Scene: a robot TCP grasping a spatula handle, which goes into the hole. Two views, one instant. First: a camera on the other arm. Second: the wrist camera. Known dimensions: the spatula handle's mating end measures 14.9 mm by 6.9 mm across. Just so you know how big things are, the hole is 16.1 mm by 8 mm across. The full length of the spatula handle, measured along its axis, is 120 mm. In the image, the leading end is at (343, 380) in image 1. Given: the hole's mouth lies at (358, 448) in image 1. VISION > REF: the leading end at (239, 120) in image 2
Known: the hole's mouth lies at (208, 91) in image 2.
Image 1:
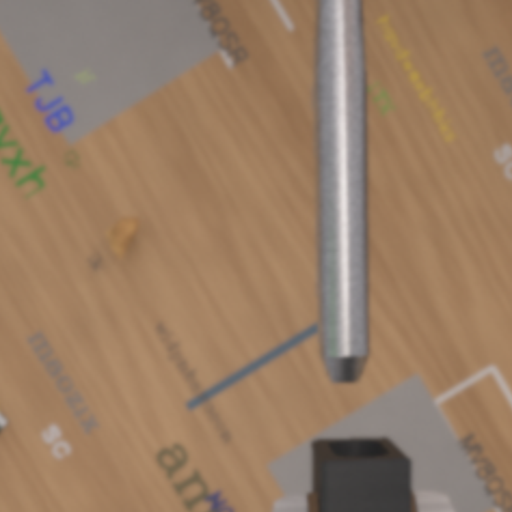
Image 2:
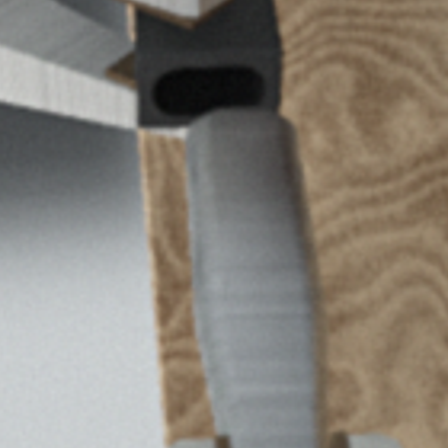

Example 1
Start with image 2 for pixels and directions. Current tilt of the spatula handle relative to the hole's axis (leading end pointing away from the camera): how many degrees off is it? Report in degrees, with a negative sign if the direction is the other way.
0
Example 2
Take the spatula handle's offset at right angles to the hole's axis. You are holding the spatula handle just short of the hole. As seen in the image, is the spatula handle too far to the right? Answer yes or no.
Yes
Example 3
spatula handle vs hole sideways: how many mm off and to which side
3.7 mm, right
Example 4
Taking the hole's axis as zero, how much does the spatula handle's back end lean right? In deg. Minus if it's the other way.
-1
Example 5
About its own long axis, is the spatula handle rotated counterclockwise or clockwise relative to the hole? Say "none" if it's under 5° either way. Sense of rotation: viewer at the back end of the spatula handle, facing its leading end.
none
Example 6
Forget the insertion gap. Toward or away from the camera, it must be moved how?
Away from the camera
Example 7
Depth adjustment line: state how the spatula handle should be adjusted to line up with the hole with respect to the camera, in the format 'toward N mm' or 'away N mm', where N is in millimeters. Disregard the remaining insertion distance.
away 1.2 mm
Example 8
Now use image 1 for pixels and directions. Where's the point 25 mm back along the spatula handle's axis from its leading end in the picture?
(340, 204)
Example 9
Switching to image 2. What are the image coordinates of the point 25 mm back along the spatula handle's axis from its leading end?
(252, 238)
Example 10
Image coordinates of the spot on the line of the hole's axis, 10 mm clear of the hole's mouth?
(212, 133)
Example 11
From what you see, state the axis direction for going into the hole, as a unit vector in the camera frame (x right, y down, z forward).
[0.02, -0.73, 0.69]
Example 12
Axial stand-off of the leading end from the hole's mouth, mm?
9.8 mm
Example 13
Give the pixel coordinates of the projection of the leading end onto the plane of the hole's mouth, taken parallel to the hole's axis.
(234, 80)
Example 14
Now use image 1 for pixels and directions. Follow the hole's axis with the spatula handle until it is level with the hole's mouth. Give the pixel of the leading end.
(344, 444)
